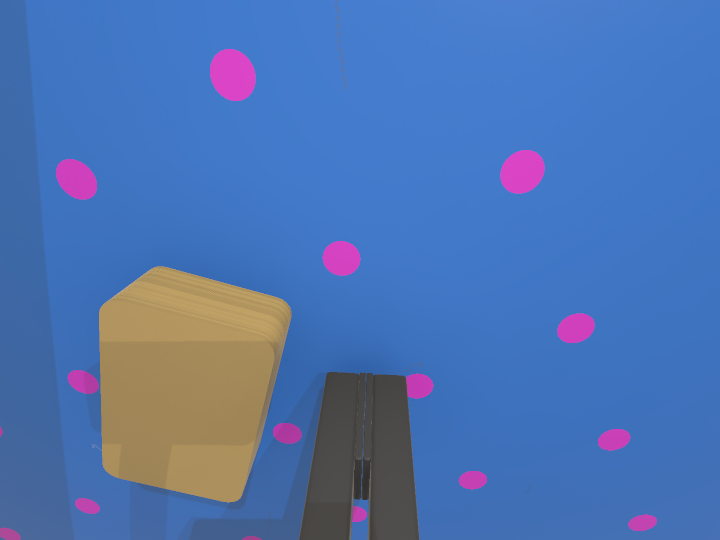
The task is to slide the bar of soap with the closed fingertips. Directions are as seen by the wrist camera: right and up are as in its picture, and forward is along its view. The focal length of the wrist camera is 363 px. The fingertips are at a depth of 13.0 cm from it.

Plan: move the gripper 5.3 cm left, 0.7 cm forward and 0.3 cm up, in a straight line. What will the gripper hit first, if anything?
The bar of soap
